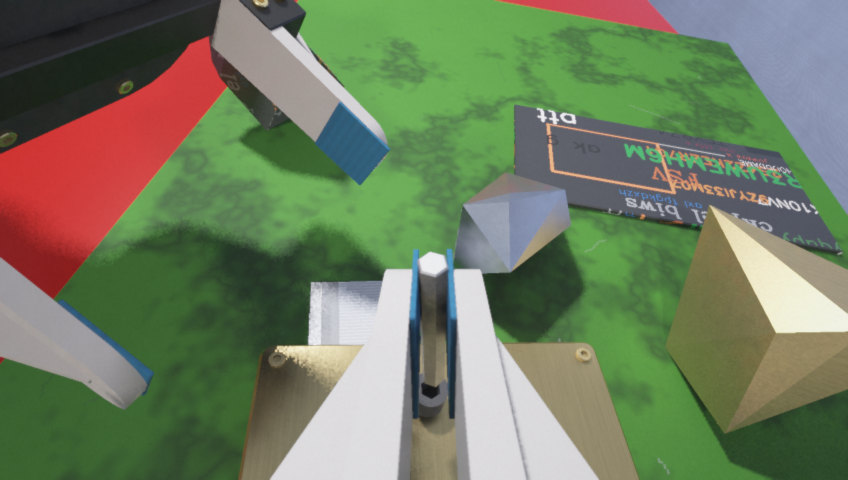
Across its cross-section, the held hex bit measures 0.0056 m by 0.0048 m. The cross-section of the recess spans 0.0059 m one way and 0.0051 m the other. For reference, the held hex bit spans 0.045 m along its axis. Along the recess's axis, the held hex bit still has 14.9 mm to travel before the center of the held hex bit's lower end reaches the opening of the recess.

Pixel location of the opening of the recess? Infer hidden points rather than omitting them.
(430, 388)
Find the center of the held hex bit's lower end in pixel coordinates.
(433, 376)
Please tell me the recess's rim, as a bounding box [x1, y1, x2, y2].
[421, 378, 440, 398]
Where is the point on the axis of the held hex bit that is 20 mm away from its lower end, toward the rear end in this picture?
(433, 336)
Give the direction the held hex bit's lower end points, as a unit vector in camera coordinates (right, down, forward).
[0.02, 0.65, 0.76]
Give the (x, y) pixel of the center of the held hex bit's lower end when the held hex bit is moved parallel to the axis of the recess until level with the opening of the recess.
(425, 400)
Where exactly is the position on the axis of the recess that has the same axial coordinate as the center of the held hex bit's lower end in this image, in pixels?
(438, 364)
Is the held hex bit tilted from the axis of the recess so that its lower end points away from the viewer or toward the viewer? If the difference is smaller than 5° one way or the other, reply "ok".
ok
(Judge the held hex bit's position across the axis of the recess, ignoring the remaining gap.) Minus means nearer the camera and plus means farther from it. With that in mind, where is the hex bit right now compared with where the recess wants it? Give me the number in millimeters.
-4 mm
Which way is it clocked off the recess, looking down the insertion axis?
Counterclockwise
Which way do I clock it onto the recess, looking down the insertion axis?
Clockwise
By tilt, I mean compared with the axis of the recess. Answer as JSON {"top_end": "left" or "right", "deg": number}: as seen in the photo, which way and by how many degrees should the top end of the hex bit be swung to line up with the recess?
{"top_end": "right", "deg": 8}
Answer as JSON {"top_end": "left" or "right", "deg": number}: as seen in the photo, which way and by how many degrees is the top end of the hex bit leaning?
{"top_end": "left", "deg": 8}
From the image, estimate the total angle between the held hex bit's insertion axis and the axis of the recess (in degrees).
8
